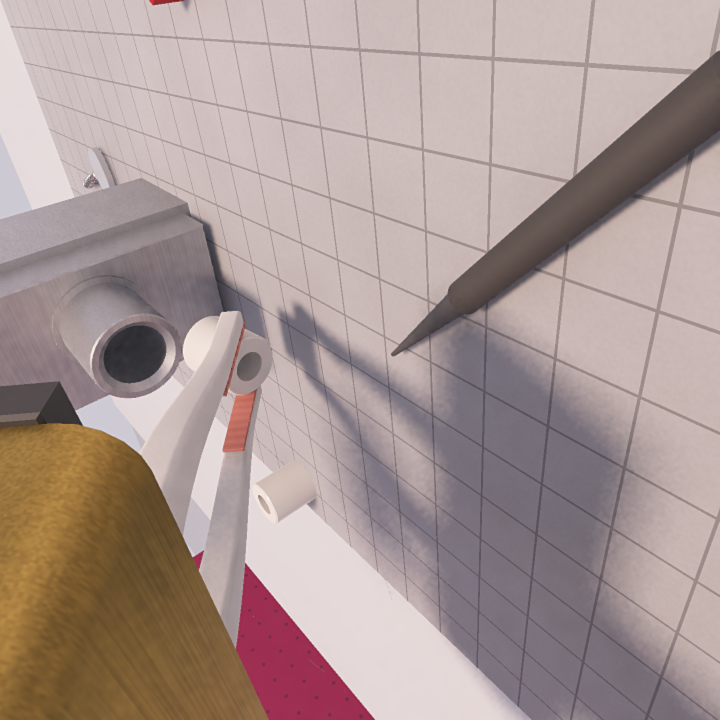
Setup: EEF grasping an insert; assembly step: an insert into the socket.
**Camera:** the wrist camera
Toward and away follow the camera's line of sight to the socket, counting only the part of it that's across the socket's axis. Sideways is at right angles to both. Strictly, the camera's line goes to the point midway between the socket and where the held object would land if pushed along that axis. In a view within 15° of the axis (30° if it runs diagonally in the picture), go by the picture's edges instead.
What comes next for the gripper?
Swing the insert's tail end 8° down in the image and 3° closer to the camera, pivoting on its leading end. Shift the insert 16.6 mm down in the image and 7.0 mm closer to the camera. Then guide it straight in.
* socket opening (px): (138, 357)
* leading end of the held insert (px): (209, 344)
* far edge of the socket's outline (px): (158, 374)
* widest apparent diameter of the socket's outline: 66 px
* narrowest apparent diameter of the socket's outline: 54 px
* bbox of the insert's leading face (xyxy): [183, 316, 233, 372]
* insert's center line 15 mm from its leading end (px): (240, 361)
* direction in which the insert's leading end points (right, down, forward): [-0.74, -0.34, 0.58]
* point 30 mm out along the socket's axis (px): (184, 404)
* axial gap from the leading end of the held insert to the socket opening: 9.9 mm
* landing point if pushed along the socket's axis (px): (193, 331)
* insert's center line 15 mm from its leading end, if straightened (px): (234, 365)
